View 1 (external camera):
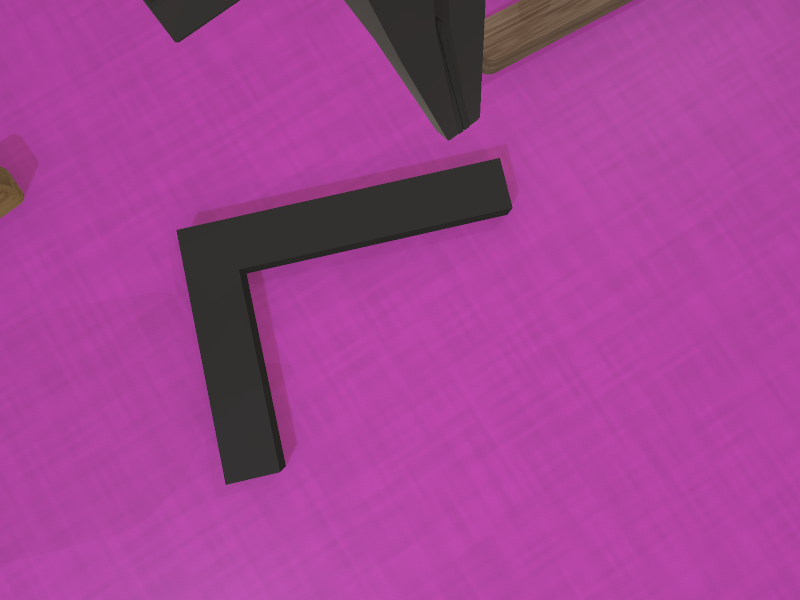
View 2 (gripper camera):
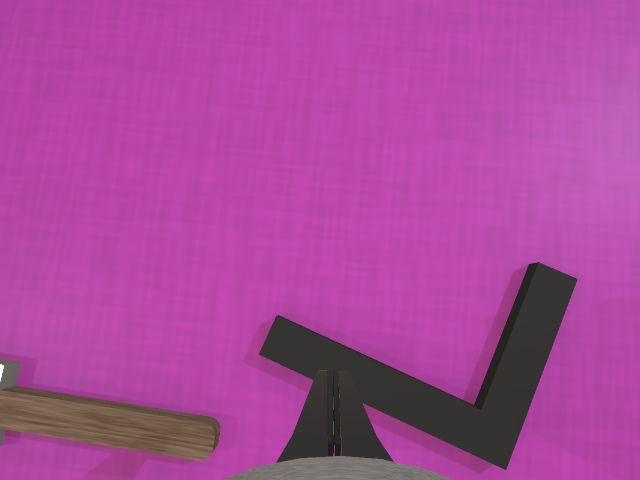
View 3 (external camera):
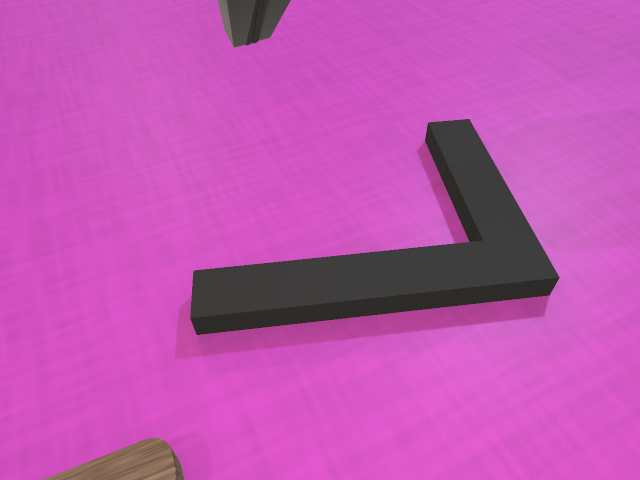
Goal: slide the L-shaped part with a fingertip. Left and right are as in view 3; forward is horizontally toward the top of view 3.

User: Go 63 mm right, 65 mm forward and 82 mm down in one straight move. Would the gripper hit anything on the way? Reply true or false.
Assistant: false
